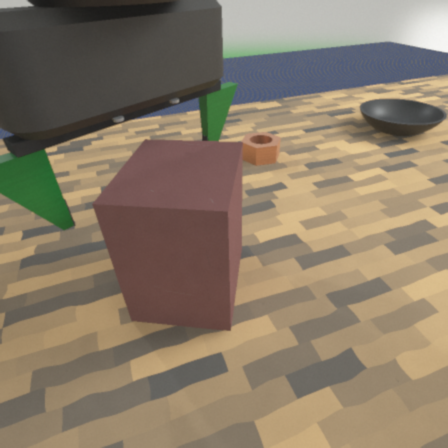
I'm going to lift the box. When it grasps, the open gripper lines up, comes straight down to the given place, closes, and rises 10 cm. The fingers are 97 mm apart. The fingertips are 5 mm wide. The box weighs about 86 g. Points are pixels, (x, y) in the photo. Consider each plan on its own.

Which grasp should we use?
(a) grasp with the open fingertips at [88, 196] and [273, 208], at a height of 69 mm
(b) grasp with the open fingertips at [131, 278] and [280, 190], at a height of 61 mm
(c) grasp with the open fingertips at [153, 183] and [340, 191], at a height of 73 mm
(a)

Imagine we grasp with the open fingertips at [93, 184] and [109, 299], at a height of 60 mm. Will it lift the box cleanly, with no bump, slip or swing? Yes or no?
No

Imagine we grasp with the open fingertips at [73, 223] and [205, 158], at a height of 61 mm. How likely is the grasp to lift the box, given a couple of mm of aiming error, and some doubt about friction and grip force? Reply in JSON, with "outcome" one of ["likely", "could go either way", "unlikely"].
{"outcome": "unlikely"}

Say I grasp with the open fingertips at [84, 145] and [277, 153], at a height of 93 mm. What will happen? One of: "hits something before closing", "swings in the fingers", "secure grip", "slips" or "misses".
misses

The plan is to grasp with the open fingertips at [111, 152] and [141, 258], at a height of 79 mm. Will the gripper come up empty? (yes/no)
yes

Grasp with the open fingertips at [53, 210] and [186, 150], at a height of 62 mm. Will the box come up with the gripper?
No
